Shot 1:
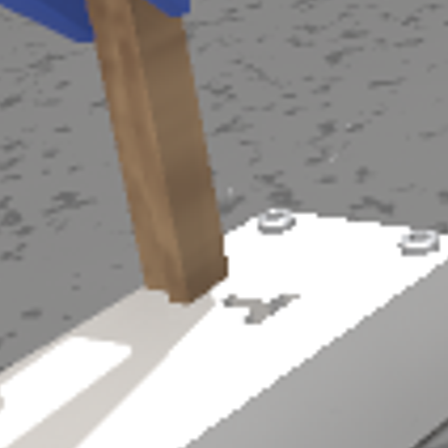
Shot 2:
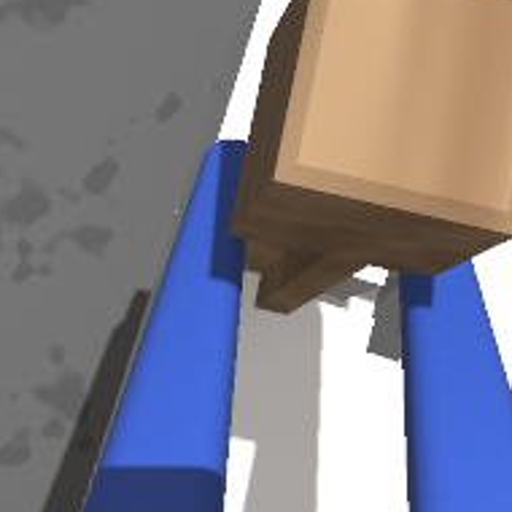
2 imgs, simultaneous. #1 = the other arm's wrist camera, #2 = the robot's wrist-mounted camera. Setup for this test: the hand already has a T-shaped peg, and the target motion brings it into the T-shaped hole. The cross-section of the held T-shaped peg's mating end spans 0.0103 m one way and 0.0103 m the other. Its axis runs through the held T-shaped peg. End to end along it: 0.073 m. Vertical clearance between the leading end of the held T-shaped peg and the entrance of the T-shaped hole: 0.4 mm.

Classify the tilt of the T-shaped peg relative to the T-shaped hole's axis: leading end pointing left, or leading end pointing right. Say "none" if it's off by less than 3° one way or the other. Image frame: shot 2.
none
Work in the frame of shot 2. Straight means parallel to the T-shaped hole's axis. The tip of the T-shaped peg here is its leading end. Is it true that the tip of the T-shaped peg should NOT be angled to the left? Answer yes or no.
no
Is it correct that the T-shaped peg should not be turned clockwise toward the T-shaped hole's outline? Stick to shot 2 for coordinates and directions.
No
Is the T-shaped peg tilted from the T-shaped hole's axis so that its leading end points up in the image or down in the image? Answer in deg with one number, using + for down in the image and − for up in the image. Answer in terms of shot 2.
1
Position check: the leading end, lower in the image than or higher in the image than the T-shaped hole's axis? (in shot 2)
Higher
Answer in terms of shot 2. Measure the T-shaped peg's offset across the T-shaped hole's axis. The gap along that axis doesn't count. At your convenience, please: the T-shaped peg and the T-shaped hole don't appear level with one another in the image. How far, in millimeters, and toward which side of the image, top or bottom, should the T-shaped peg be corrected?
Toward the bottom, 4.1 mm
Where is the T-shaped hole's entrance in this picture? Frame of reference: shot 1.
(251, 304)
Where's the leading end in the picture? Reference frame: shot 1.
(181, 287)
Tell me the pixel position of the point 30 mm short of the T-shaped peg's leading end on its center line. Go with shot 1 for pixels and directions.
(140, 80)
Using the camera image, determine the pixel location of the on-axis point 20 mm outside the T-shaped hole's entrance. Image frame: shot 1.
(228, 165)
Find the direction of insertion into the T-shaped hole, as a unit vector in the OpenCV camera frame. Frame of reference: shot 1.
[0.16, 0.89, 0.43]
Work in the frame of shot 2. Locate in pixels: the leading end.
(248, 254)
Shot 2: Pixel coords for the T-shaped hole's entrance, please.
(365, 298)
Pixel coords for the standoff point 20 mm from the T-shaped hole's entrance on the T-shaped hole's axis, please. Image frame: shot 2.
(418, 280)
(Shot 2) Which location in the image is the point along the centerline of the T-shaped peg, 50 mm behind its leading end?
(344, 160)
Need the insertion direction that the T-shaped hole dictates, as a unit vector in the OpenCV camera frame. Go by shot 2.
[-0.20, 0.23, 0.95]
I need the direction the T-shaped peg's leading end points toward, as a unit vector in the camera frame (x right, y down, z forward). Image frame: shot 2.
[-0.17, 0.26, 0.95]
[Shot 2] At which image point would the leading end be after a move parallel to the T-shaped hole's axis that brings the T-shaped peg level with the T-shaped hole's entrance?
(247, 255)
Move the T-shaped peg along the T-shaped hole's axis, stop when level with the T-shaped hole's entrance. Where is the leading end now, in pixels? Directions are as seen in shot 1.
(181, 290)
